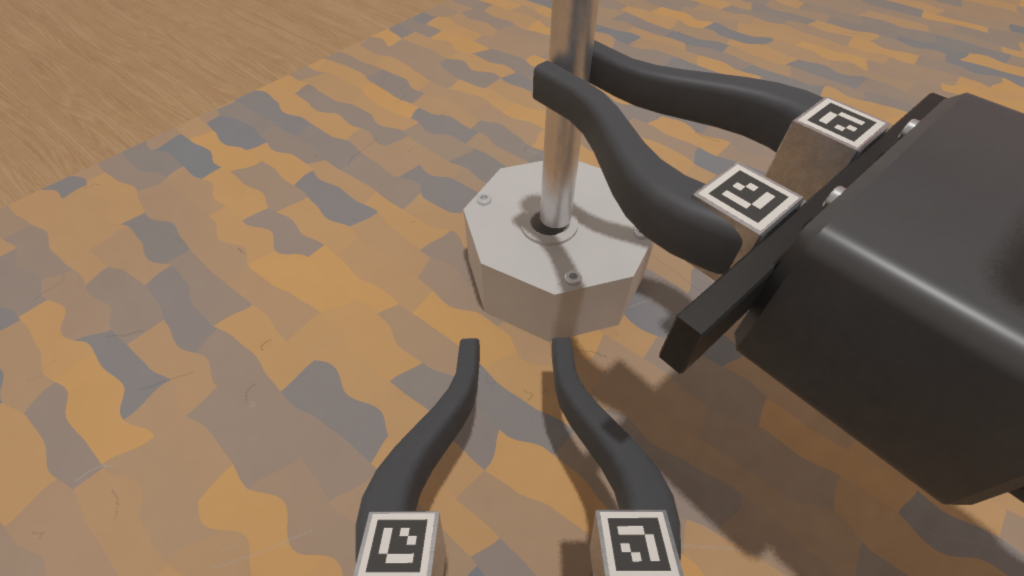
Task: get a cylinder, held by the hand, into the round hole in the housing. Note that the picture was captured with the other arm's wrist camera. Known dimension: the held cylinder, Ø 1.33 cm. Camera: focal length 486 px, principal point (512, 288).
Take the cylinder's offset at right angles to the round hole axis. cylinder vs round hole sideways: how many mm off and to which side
3 mm, right
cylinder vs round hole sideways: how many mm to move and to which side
3 mm, left
